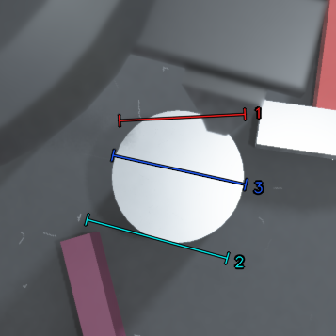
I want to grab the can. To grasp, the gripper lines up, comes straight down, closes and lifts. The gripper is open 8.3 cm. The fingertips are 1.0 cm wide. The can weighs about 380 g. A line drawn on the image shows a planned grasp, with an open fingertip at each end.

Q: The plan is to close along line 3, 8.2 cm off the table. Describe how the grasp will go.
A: It's held firmly, and lifts cleanly.
